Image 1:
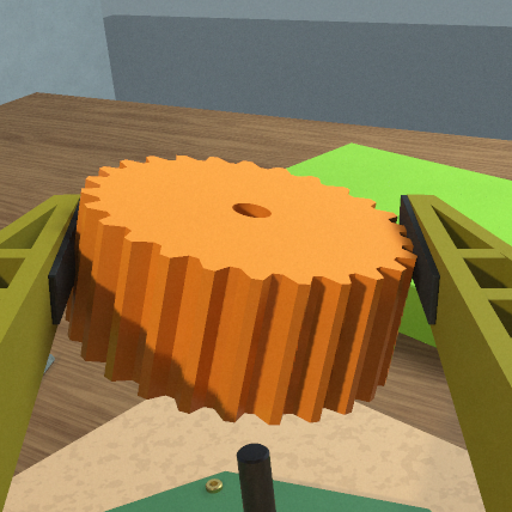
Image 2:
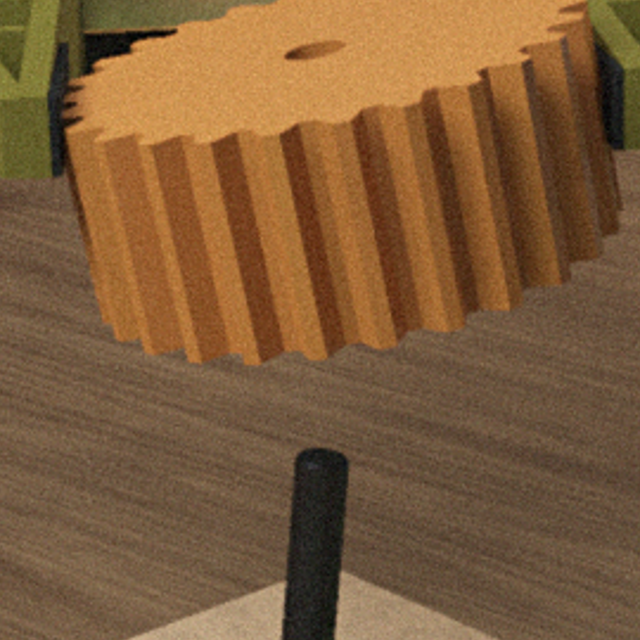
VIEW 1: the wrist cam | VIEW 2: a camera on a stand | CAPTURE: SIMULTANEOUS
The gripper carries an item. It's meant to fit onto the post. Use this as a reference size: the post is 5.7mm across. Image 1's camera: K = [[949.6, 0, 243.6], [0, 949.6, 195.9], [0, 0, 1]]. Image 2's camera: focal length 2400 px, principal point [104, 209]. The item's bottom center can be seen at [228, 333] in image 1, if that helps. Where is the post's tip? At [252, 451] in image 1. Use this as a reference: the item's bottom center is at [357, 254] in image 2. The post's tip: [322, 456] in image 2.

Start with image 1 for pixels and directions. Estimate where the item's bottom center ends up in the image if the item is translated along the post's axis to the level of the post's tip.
[242, 447]

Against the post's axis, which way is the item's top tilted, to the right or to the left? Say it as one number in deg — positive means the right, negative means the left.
+16

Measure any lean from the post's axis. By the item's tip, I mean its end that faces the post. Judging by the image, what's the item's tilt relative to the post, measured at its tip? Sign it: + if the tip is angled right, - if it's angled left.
-16°

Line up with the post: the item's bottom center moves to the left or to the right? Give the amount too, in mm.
2 mm right

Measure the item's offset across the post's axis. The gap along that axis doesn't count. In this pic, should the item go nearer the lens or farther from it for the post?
Nearer

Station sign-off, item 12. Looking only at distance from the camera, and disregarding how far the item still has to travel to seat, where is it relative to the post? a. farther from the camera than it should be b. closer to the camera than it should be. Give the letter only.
a

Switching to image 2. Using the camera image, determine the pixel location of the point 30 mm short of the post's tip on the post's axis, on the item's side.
[344, 178]

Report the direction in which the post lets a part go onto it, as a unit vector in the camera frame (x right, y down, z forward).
[-0.05, 0.96, 0.27]

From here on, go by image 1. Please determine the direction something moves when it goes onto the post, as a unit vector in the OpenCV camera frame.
[0.10, 0.93, 0.36]

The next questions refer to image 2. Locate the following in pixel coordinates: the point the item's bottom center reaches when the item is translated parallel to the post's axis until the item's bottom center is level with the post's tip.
[340, 462]

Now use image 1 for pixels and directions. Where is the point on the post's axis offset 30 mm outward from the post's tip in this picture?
[234, 295]

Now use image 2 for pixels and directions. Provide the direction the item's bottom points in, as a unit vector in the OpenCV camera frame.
[0.22, 0.93, 0.29]

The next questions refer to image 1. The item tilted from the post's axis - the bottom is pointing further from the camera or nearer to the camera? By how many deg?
1° nearer

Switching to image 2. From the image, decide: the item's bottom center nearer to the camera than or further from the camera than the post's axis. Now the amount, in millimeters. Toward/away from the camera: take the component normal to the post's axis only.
1 mm nearer

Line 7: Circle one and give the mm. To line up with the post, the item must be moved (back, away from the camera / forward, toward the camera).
Back, away from the camera, 1 mm
